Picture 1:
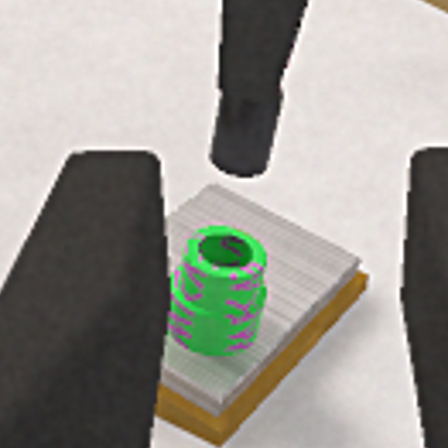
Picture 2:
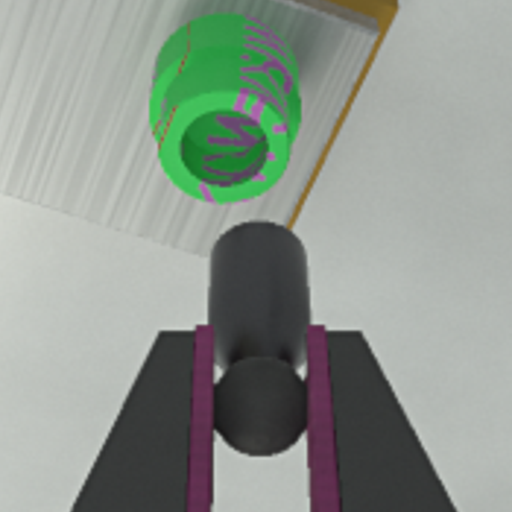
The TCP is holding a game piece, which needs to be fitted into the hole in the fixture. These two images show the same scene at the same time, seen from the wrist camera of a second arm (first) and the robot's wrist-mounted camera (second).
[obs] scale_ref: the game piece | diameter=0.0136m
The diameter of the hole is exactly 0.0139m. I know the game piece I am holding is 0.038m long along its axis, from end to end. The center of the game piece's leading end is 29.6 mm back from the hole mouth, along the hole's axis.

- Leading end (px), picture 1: [238, 161]
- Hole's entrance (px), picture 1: [226, 251]
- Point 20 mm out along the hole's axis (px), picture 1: [239, 185]
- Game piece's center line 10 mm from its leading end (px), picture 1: [246, 124]
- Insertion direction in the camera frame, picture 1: [-0.18, 0.77, 0.61]
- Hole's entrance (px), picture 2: [224, 148]
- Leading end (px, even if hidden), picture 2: [258, 260]
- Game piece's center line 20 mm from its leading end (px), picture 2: [259, 347]
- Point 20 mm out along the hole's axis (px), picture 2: [222, 216]
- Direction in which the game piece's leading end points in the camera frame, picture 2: [0.00, -0.62, 0.78]
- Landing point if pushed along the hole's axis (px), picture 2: [256, 154]
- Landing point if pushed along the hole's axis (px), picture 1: [217, 262]
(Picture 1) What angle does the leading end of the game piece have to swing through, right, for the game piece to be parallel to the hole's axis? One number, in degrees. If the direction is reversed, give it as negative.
0.0
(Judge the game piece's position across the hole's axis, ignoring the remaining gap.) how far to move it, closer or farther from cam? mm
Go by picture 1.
farther, 5 mm
